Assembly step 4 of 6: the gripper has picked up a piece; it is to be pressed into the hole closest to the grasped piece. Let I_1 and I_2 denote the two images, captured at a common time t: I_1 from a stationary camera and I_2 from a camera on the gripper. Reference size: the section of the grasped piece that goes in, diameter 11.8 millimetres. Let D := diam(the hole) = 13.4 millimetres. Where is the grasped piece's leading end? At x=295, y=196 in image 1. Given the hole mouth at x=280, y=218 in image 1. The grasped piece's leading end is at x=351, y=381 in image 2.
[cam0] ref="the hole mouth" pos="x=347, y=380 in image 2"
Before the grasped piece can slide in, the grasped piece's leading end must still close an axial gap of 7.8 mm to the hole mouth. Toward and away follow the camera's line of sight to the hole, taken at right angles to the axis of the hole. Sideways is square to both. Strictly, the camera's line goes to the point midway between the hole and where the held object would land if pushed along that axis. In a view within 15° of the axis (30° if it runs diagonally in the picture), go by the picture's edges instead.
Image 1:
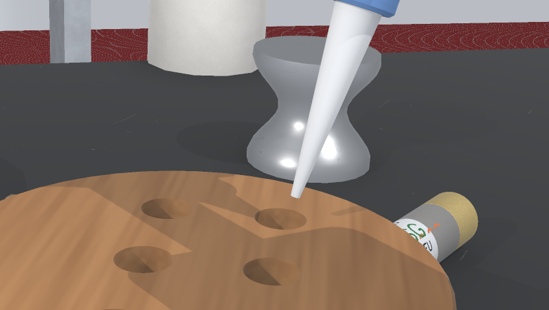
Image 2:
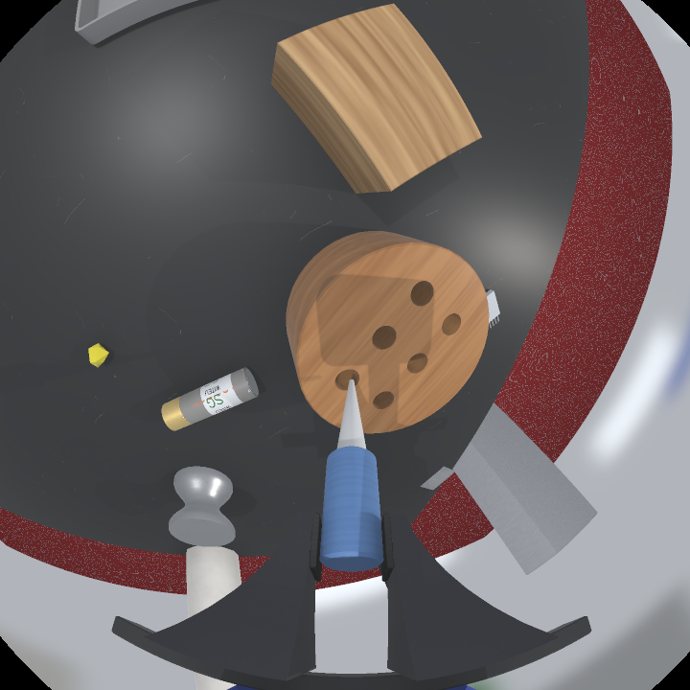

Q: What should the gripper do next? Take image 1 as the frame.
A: Swing the piece's back end 14° to the left and 11° toward the viewer, pivoting on its tip. Shift the piece 3.2 mm to the left and 3.4 mm away from the viewer. Then push it straight in.
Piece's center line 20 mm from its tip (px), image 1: x=320, y=120
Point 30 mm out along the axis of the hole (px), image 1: x=289, y=106
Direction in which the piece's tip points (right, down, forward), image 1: [-0.31, 0.94, 0.15]
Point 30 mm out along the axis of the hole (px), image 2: x=367, y=418
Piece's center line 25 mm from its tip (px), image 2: x=351, y=415
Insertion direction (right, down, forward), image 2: [-0.30, -0.47, 0.83]
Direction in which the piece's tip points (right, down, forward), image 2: [0.00, -0.48, 0.87]
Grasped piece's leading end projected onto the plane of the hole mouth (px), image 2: x=347, y=372
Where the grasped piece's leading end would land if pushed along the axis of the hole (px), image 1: x=292, y=225
